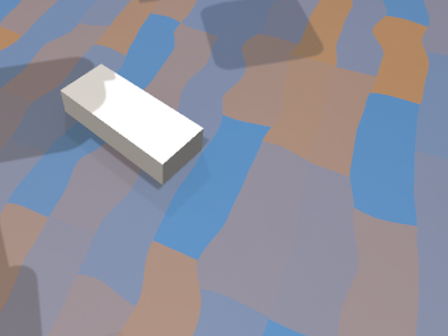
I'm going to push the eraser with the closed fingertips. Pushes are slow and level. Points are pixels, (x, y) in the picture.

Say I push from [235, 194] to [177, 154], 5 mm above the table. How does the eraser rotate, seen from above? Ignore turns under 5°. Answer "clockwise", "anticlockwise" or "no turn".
no turn

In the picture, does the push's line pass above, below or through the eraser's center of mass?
Through it

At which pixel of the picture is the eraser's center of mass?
[129, 119]

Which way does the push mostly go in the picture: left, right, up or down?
left
